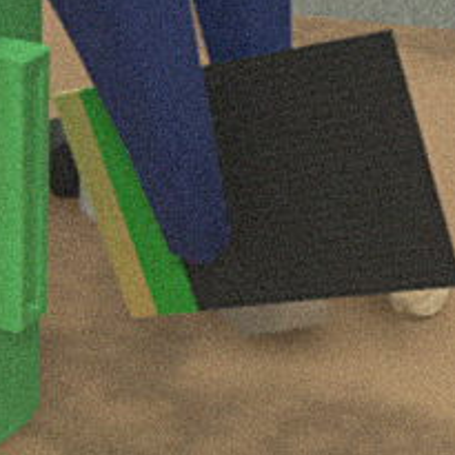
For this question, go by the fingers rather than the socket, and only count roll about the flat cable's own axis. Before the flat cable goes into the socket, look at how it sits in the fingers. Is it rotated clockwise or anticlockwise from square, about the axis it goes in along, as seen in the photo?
It's rotated clockwise from square.
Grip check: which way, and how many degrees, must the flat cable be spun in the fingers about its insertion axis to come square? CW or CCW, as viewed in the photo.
CCW 13°
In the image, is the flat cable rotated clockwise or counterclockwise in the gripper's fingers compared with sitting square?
clockwise
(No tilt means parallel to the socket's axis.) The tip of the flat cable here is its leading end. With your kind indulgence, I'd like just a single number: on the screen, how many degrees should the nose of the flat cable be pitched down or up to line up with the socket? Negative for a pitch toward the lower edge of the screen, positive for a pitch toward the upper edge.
+16°
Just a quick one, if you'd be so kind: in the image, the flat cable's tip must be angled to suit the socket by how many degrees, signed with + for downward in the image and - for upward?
-16°
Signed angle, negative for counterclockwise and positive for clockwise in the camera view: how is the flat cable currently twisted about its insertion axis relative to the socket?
-6°
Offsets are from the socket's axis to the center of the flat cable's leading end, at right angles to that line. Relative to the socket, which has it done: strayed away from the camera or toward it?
away
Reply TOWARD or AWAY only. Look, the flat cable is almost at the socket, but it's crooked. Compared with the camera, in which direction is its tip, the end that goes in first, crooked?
AWAY
